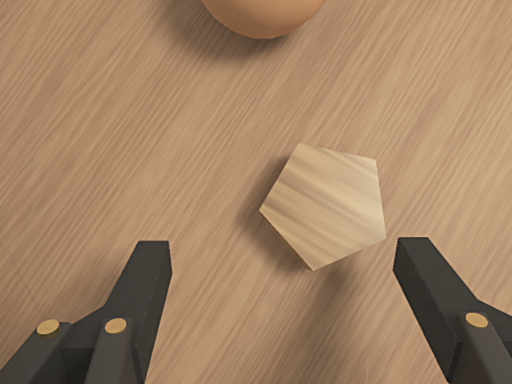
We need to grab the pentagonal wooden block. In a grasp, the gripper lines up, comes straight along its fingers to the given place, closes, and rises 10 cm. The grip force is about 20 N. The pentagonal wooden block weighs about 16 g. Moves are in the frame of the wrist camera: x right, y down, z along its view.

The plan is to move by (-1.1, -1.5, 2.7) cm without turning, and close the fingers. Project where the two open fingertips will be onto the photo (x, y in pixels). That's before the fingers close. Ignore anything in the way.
(157, 208) and (344, 206)

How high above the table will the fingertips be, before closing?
0.8 cm

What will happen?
A finger hits the pentagonal wooden block on the way in.

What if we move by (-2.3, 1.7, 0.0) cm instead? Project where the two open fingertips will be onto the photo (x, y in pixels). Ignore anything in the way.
(97, 311) and (322, 308)

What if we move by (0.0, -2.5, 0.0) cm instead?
(170, 179) and (394, 177)

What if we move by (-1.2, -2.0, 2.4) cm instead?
(150, 193) and (341, 190)

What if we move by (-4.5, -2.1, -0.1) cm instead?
(26, 190) and (252, 188)

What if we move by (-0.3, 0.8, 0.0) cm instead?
(160, 283) and (384, 280)

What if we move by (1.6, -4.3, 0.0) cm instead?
(222, 121) and (446, 119)
